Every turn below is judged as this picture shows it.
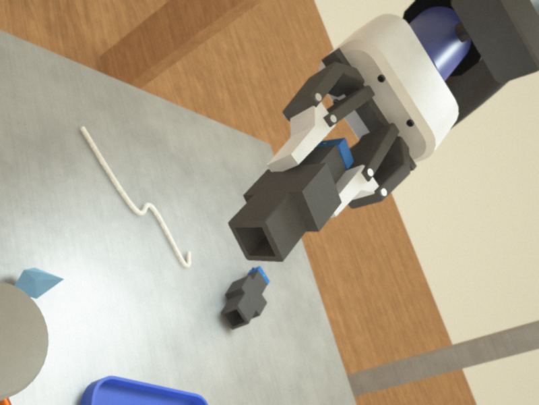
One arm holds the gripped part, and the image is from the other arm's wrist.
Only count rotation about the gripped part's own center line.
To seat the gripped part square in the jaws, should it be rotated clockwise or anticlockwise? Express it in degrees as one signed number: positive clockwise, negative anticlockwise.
-16
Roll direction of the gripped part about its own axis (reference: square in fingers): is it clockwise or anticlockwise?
Clockwise
